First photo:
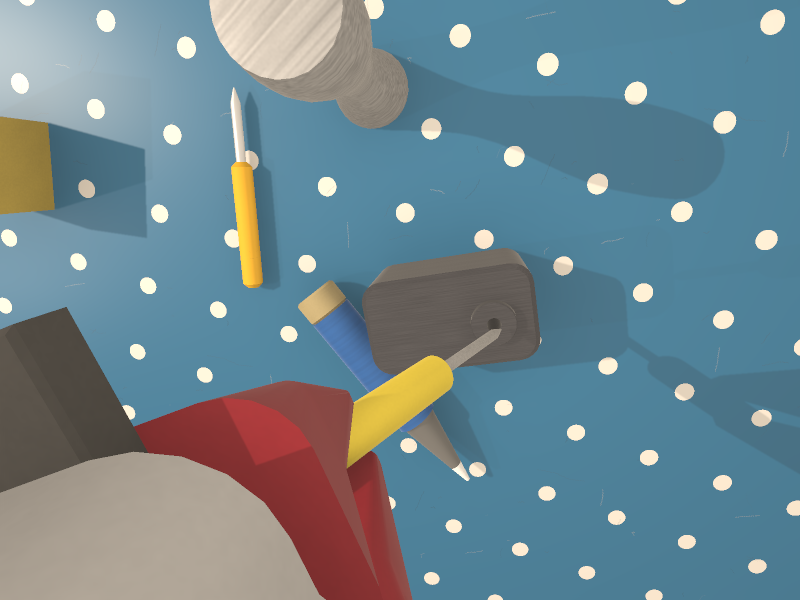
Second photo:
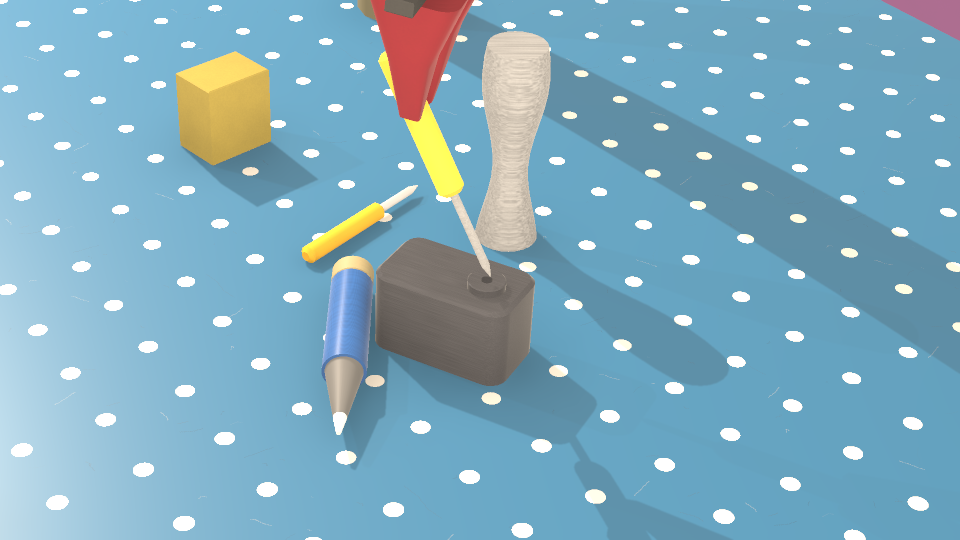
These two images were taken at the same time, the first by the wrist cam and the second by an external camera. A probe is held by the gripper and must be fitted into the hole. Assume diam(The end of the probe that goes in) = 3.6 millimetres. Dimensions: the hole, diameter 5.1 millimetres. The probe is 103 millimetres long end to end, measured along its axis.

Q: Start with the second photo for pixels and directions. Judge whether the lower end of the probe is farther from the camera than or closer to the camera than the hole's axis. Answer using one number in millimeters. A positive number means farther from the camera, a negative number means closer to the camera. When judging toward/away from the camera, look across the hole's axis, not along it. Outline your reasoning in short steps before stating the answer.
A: The second photo: tip at [490, 276], hole at [486, 279]
The first photo: tip at [500, 329], hole at [494, 324]
Let g be the gap along the axis, d the offset away from the second photo's camera, and s the offset to the right in the second photo
s ≈ 1.5 mm
In the second photo it looks 1.5 mm out along the axis: 0.82 g + 0.57 d = 1.5
In the first photo it looks 1.9 mm out along the axis: 0.31 g - 0.88 d - 0.37 s = 1.9
Solving: g = 3.0 mm, d = -1.7 mm
So: -1.7

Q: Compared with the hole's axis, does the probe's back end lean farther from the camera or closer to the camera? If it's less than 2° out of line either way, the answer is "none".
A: Farther

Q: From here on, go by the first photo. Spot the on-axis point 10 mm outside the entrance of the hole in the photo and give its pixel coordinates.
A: [495, 334]

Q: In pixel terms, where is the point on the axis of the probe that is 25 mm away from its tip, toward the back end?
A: [464, 354]

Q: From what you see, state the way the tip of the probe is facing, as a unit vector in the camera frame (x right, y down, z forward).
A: [0.59, -0.27, 0.76]

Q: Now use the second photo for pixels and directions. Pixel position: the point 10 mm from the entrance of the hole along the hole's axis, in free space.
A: [488, 260]

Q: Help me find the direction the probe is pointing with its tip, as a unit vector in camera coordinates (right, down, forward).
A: [0.39, 0.87, 0.30]

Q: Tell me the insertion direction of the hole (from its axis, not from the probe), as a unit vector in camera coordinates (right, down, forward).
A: [-0.05, 0.82, 0.57]

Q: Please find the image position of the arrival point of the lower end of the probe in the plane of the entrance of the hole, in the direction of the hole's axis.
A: [490, 282]

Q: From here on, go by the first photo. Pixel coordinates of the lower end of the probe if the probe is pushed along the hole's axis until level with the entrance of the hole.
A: [500, 326]
